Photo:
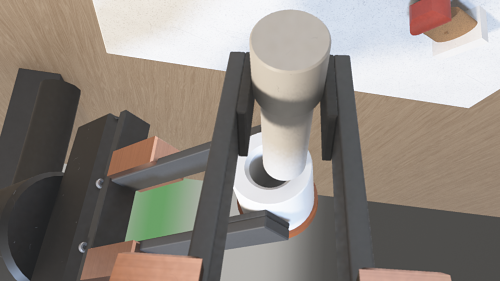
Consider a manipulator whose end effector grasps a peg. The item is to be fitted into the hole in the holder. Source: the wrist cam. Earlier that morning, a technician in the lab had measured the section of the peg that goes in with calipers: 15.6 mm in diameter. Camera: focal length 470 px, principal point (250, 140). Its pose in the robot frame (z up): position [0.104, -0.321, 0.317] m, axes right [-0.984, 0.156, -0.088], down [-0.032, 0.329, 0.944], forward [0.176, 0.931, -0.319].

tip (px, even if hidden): (284, 162)
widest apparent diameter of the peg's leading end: 36 px
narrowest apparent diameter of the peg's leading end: 32 px
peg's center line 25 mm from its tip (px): (286, 128)
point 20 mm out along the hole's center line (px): (264, 138)
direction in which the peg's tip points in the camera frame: [0.04, 0.47, 0.88]
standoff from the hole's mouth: 3.5 mm
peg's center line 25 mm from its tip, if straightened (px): (278, 125)
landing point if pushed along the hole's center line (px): (285, 166)
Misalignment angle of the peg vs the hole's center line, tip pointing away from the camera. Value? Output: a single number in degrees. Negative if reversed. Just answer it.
4
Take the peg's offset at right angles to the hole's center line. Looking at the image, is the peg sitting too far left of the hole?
No
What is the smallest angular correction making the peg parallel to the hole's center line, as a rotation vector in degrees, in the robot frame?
[2, -1, 5]
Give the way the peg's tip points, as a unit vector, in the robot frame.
[0.10, 0.98, 0.16]
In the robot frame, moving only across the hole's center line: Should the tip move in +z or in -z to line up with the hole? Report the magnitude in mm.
0.0 mm
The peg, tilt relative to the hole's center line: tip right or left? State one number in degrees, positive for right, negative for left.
-5
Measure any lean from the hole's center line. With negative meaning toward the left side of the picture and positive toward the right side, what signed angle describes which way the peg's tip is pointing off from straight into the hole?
-5°
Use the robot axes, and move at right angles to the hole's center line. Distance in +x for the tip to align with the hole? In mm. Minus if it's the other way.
5.6
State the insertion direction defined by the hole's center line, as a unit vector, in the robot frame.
[0.00, 0.98, 0.19]
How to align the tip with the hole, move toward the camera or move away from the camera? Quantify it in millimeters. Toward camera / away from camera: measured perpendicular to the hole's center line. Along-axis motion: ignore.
1.4 mm away
